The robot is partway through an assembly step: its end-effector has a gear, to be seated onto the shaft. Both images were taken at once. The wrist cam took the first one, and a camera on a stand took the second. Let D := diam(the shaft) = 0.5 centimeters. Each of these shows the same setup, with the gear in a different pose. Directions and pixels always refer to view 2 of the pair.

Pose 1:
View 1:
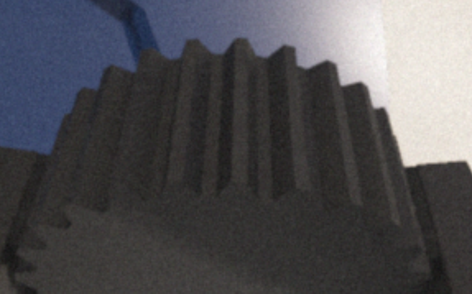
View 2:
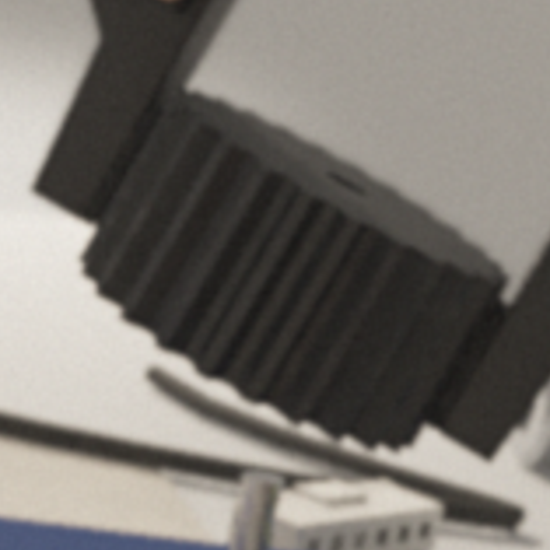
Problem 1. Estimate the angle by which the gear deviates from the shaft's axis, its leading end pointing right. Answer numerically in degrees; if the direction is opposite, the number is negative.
-19
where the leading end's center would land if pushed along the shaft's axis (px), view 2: [226, 469]

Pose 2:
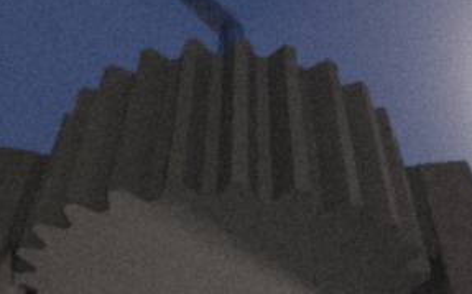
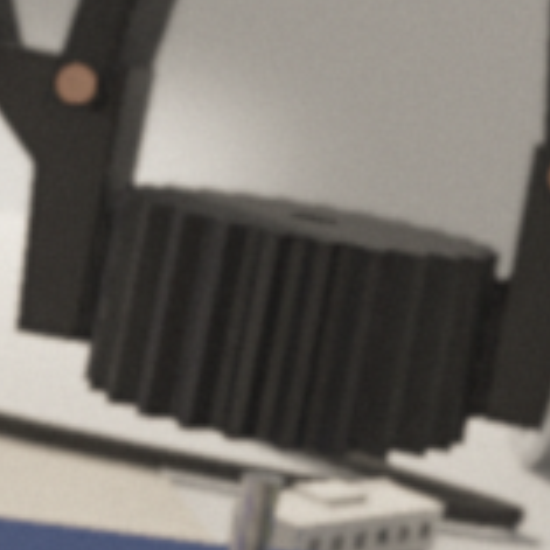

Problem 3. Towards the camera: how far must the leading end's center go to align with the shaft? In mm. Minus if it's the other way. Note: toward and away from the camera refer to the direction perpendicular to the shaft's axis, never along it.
0

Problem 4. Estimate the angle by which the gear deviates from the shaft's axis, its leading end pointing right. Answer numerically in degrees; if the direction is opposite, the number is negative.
0
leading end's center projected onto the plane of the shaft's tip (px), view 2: [264, 476]
